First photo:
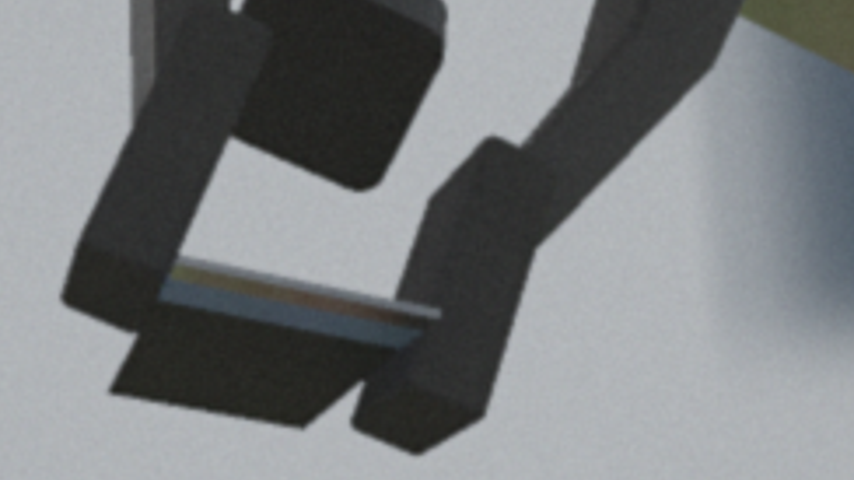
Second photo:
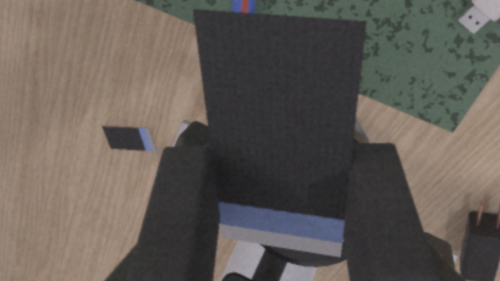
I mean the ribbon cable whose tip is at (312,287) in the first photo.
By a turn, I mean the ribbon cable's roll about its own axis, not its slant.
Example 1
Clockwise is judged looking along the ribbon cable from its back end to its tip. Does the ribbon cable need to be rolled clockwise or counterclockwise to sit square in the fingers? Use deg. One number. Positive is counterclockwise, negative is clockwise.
+13
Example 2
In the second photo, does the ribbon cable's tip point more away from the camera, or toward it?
away
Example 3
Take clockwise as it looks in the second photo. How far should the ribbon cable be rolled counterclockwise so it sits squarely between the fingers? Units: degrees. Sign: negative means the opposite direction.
+13
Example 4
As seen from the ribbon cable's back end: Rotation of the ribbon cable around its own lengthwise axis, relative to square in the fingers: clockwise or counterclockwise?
clockwise
